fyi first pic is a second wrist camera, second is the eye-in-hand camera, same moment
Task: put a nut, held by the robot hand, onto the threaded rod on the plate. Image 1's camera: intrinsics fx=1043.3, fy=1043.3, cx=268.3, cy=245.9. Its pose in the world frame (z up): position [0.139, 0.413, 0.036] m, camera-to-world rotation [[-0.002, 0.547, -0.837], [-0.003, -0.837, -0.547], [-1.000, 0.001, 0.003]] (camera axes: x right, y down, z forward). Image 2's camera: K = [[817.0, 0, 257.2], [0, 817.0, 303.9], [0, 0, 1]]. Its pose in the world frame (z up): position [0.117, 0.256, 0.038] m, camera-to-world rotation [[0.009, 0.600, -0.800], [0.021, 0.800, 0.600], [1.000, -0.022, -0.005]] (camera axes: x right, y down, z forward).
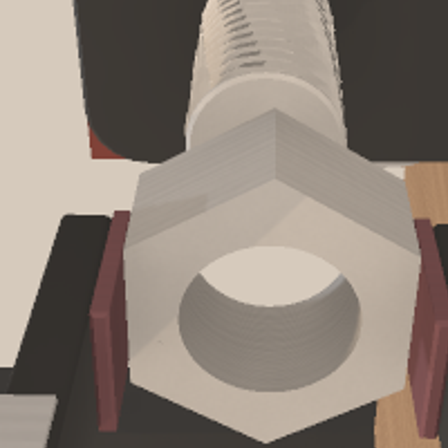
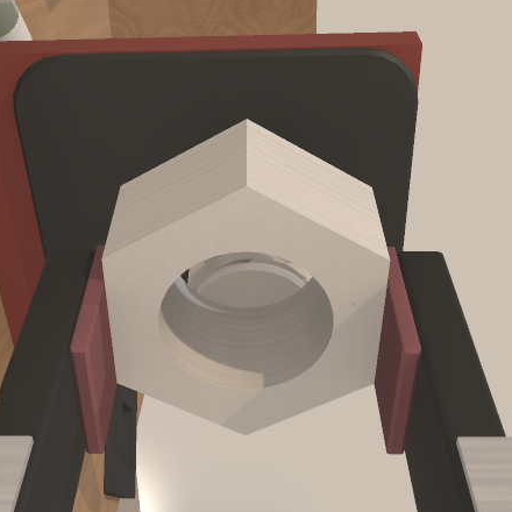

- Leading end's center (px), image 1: x=270, y=240
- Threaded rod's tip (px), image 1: x=265, y=148
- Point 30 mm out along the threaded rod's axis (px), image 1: x=264, y=266
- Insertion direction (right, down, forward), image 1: [0.00, -0.55, 0.84]
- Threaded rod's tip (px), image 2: x=252, y=321
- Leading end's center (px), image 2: x=246, y=246
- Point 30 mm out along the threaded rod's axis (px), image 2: x=253, y=450
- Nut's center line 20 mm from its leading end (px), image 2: x=246, y=323
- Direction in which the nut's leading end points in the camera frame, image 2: [-0.01, -0.60, 0.80]
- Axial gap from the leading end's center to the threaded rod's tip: 0.2 mm
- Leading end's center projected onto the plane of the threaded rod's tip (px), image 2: x=246, y=246
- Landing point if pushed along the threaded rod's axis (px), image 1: x=270, y=240

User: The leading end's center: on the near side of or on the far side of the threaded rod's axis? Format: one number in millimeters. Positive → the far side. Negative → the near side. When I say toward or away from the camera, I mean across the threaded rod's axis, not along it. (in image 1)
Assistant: 15.5

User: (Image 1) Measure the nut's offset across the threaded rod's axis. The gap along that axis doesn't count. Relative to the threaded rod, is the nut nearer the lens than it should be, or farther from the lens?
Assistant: Farther

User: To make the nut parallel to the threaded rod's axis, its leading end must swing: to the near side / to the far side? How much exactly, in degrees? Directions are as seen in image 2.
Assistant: 0°
